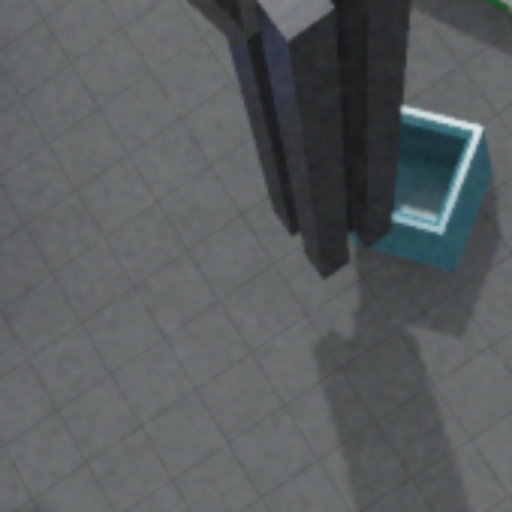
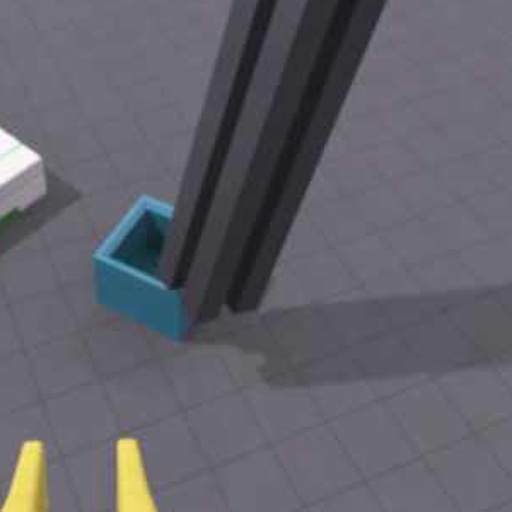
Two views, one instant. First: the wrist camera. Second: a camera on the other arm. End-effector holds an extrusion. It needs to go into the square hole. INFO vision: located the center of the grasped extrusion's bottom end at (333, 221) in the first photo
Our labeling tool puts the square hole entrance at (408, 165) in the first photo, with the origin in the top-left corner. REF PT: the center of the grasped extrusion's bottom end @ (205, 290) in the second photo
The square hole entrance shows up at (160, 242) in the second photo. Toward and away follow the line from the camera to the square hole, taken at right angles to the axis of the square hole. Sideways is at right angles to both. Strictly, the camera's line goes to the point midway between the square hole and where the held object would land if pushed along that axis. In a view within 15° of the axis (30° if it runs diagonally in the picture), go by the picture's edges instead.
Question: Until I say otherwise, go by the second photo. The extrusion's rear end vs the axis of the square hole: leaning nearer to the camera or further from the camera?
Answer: Further
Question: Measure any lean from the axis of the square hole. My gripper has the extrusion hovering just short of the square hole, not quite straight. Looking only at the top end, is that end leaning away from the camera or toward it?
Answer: Away from the camera.
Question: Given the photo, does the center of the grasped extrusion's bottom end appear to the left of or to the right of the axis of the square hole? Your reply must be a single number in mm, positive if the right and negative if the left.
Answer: 13.3
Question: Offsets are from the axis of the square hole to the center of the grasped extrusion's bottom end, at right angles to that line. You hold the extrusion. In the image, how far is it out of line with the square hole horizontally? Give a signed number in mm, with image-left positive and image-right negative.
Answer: -13.3 mm
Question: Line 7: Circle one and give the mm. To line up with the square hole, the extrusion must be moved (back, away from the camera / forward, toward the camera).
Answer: Back, away from the camera, 18.3 mm
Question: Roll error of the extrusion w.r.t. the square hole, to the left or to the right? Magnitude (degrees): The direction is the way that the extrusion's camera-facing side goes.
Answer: 33° left
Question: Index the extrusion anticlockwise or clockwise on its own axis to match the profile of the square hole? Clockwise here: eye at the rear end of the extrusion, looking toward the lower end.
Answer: Anticlockwise
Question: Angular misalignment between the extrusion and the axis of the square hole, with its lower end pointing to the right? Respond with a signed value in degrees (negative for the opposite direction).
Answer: -10
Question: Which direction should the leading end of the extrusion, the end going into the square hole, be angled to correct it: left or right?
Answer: right
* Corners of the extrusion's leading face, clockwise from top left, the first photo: (273, 212), (341, 162), (392, 231), (324, 280)
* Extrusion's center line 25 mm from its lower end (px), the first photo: (329, 187)
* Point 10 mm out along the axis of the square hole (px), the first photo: (400, 144)
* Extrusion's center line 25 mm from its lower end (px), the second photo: (231, 217)
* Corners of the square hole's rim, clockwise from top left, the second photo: (146, 204), (211, 232), (176, 284), (108, 253)
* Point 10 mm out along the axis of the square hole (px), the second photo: (161, 219)
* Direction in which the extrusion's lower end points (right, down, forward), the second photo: [-0.18, 0.78, 0.61]
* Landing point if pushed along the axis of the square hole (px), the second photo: (204, 298)
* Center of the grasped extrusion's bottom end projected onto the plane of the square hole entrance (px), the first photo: (336, 228)
